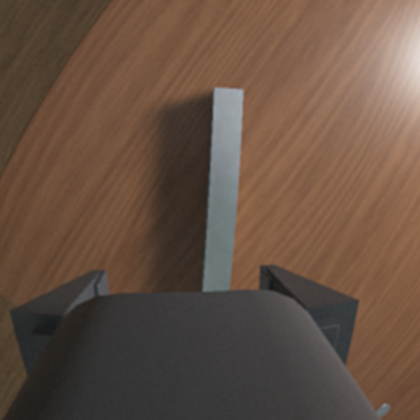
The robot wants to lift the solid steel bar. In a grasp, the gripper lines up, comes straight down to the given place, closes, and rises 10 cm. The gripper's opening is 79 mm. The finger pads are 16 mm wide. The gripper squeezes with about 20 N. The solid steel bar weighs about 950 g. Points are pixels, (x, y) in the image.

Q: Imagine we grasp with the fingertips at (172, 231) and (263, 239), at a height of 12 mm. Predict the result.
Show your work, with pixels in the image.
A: Way in: clear.
The fingers overlap it by 12 mm from their tips.
Width at the pads: 23 mm
Once gripped, the pads press on it head-on.
Weight: about 950 g
Center of mass: (219, 222), 12 mm horizontally from the middle of where it's gripped
The pads can hold that.
Answer: It's held firmly, and lifts cleanly.
